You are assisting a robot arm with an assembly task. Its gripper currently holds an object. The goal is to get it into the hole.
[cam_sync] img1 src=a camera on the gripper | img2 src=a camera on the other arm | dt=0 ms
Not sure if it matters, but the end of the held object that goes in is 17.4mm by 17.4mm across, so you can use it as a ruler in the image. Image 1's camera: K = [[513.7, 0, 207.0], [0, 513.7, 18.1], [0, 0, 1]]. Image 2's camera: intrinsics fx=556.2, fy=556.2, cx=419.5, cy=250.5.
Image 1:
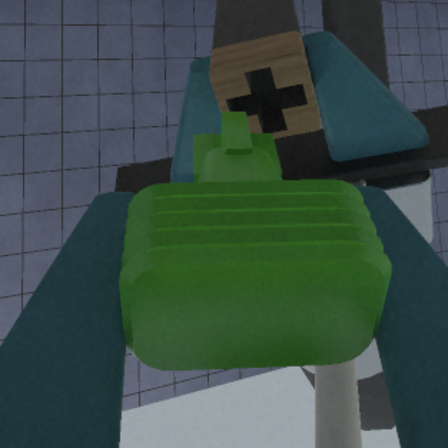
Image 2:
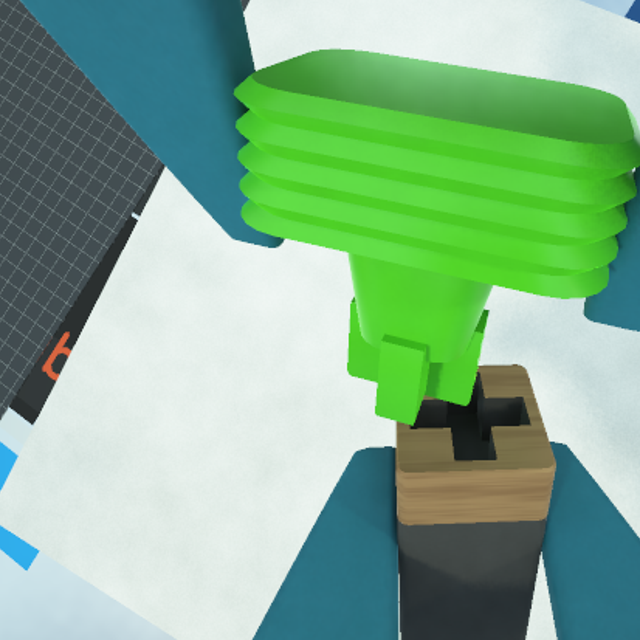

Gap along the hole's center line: 9.2 mm
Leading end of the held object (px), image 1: (232, 142)
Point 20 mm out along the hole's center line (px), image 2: (474, 304)
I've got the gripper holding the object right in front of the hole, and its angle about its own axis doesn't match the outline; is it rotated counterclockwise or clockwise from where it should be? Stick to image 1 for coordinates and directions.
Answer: It's rotated 17° clockwise from where it should be.
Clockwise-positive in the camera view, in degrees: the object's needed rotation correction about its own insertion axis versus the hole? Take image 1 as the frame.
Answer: -17°
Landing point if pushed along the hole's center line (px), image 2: (411, 425)
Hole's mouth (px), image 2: (468, 412)
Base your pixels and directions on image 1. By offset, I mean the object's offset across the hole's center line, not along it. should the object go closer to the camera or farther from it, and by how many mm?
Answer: closer to the camera, 4.3 mm
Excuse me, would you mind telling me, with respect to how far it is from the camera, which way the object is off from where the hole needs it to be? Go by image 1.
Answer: Too far from the camera
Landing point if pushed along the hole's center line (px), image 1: (232, 117)
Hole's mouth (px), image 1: (266, 101)
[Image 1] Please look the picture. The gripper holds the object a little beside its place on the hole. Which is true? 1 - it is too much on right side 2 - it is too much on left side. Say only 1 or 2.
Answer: 2
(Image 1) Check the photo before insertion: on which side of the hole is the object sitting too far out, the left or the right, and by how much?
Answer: The left, 8.0 mm
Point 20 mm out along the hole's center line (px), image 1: (271, 161)
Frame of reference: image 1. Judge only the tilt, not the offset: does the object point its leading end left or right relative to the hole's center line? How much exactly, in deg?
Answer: Left, 6°
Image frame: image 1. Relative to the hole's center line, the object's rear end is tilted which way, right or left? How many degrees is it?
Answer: Right, 6°
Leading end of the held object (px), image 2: (411, 378)
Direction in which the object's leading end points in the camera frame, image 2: [-0.10, 0.87, 0.49]
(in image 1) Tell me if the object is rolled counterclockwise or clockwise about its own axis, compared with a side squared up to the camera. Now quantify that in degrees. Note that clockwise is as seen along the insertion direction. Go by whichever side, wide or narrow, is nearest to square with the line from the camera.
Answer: Clockwise, 8°
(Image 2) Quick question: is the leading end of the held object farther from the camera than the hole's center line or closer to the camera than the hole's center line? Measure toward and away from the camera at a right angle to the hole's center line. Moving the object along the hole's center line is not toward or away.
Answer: Closer
